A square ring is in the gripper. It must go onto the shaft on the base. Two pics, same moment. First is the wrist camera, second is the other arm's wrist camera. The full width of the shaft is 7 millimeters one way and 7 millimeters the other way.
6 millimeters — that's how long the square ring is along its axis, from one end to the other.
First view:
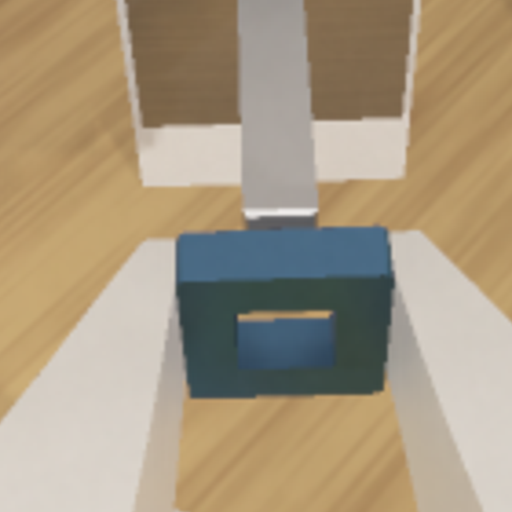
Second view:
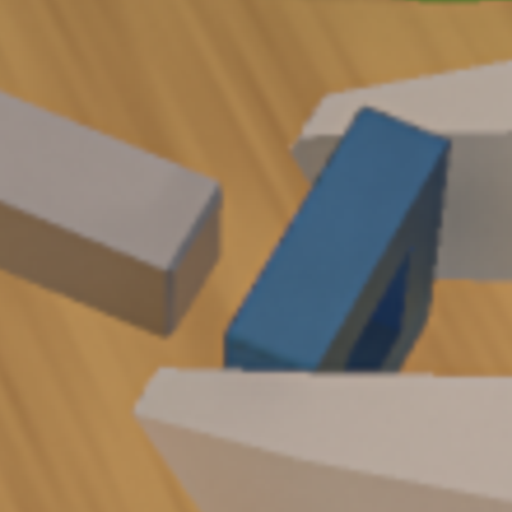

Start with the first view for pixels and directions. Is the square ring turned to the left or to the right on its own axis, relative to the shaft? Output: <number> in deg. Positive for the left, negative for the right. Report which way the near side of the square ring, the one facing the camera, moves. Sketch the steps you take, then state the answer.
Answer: Across its leading end, its midline runs from (183,294) to (383,287)
Matched to the shaft, that would run from (183,294) to (383,287)
So it's rolled about 0°
=> 0
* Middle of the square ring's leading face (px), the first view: (283,290)
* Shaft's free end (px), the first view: (281,236)
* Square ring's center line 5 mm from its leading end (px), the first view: (285,335)
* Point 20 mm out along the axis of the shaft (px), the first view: (289,420)
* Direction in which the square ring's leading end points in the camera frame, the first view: [-0.01, -0.78, 0.62]
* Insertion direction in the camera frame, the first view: [-0.01, -0.78, 0.62]
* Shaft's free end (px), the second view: (198,264)
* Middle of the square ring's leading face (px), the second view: (288,308)
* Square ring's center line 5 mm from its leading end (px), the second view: (365,340)
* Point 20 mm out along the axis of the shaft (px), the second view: (509,394)
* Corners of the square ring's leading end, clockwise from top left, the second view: (363,97), (348,285), (216,510), (220,334)
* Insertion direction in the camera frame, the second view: [-0.90, -0.40, 0.18]
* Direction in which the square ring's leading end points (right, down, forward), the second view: [-0.90, -0.40, 0.19]
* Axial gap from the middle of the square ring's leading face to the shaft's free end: 5.9 mm
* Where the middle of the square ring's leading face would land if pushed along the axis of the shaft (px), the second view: (198,270)
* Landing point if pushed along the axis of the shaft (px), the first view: (280,240)
